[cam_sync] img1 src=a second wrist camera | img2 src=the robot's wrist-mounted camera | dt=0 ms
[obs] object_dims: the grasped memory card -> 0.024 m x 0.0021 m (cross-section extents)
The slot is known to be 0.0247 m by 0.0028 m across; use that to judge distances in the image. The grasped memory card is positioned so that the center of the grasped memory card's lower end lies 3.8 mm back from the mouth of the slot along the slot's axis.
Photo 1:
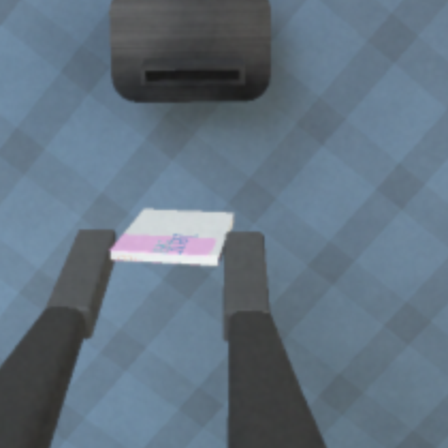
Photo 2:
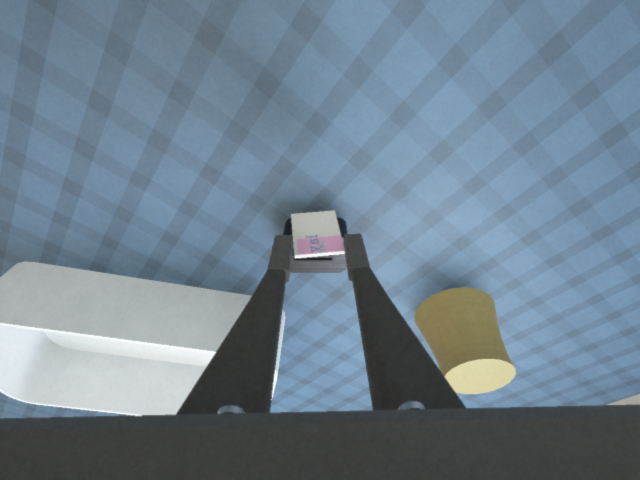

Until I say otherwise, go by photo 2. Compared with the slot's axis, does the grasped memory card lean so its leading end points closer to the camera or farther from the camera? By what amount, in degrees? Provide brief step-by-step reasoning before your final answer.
If it were straight, the grasped memory card would be seen about 33° from end-on
It's seen about 38° from end-on
Its rear end leans 38 - 33 = 5° farther from the camera, so its leading end points closer to the camera
Final answer: closer, 5°

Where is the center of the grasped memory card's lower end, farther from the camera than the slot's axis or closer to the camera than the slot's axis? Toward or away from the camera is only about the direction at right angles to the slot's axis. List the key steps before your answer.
Leading end at (312, 213), slot at (312, 259)
Gap along the axis ≈ 3.8 mm
Pushed straight in, it lands at (313, 209)
Its miss has a component of 48.9 px closer to the camera
Scale that way ≈ 1.34 px/mm
Offset = 48.9 / 1.34 = 36.5 mm
Final answer: closer

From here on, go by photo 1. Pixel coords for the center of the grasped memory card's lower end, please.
(188, 214)

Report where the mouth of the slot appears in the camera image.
(192, 75)

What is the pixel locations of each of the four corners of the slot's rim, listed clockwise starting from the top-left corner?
(145, 70), (240, 69), (240, 80), (145, 81)

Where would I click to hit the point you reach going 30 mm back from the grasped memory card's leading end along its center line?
(165, 255)

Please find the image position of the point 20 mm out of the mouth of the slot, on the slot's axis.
(191, 90)

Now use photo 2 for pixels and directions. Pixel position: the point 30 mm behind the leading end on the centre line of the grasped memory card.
(319, 251)

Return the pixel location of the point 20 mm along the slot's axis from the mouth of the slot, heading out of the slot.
(311, 281)

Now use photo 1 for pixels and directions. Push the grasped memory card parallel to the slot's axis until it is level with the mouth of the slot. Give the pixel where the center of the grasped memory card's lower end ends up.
(189, 209)

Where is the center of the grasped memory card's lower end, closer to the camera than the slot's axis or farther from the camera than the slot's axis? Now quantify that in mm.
farther, 36.5 mm

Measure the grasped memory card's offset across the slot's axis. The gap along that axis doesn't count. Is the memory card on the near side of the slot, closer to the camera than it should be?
No
